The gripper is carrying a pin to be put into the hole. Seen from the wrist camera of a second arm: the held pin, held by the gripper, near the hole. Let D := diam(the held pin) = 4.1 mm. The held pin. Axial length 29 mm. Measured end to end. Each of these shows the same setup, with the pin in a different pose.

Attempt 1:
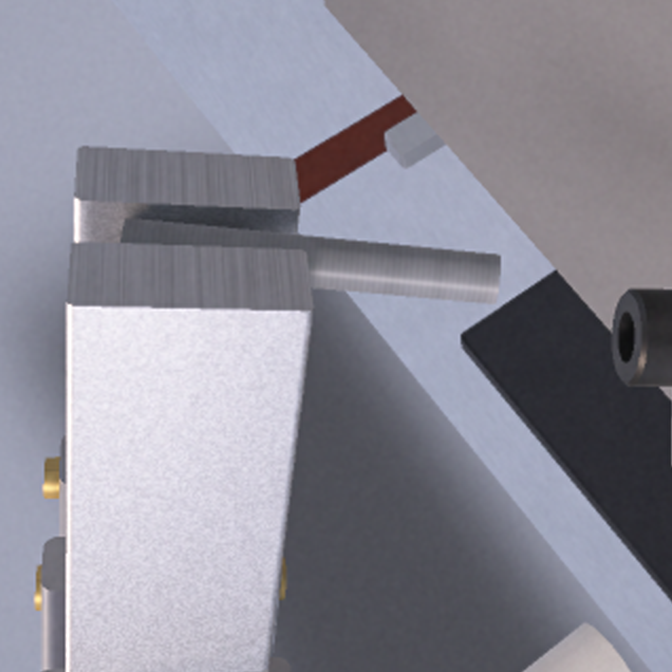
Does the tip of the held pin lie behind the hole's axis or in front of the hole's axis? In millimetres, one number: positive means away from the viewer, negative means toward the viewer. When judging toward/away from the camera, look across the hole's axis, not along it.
-0.4
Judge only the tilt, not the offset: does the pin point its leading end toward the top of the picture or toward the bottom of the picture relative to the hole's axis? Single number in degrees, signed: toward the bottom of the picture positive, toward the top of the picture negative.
4
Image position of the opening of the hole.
[626, 337]
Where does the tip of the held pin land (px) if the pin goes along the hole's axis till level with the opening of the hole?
[629, 283]
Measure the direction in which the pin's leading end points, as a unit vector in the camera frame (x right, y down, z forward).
[0.98, 0.09, 0.20]

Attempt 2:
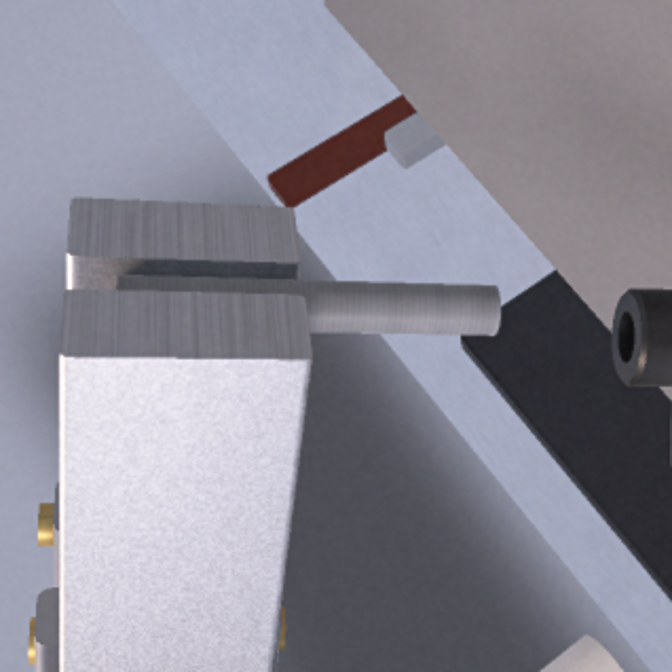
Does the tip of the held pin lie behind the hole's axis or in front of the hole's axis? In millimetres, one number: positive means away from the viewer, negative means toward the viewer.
-0.4
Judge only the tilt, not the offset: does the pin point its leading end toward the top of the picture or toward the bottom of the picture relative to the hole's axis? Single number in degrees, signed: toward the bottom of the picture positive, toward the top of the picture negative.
0
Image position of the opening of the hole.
[626, 337]
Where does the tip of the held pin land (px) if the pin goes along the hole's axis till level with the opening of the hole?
[628, 313]
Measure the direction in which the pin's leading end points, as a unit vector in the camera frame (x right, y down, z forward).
[0.95, 0.03, 0.33]

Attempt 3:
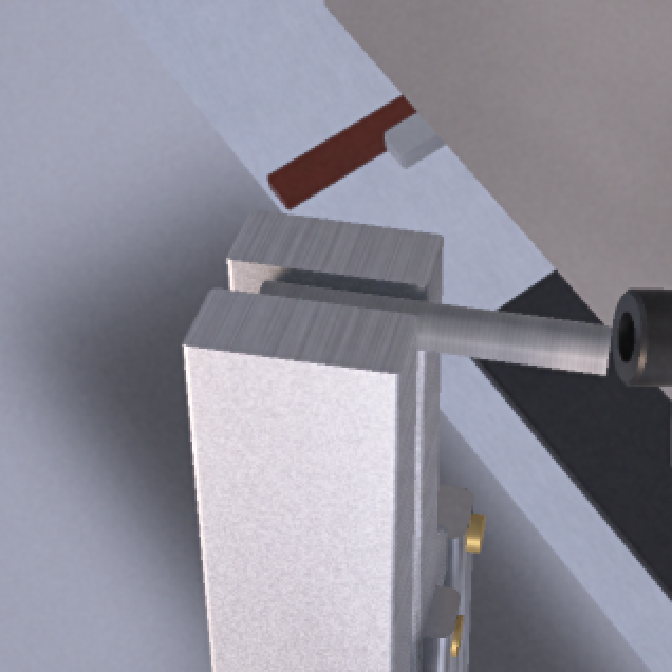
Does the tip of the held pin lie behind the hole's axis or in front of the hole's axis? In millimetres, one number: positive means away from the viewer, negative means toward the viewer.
-1.1
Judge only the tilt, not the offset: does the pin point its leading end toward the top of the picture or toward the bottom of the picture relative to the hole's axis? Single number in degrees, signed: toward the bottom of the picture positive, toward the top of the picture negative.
7
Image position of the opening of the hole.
[626, 337]
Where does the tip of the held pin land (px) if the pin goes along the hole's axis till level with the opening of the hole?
[630, 351]
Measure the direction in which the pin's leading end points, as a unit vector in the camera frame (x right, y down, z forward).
[0.99, 0.13, -0.01]

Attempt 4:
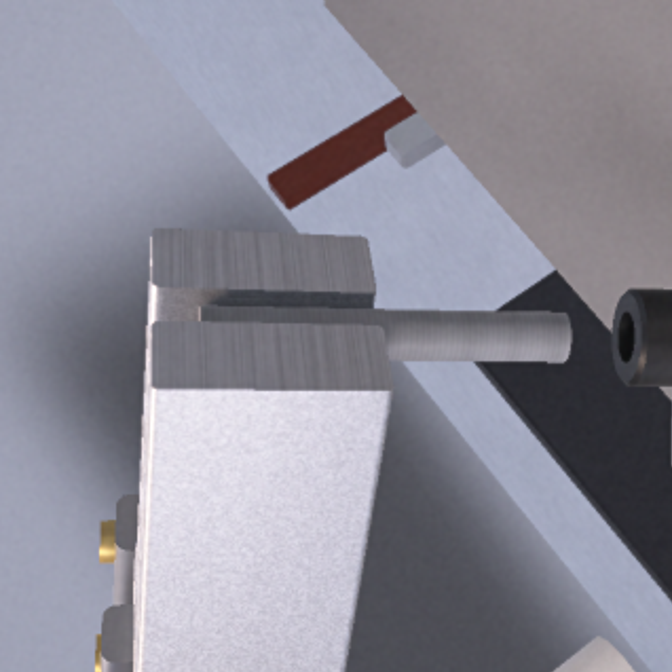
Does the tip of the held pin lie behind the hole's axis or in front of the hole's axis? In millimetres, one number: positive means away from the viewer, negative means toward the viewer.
-0.1
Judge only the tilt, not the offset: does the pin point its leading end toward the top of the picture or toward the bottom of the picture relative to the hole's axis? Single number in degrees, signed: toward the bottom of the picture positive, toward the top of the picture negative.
0
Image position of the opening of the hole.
[626, 337]
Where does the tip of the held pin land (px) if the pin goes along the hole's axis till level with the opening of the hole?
[626, 338]
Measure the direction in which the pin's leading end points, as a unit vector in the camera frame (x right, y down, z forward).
[0.94, 0.02, 0.33]
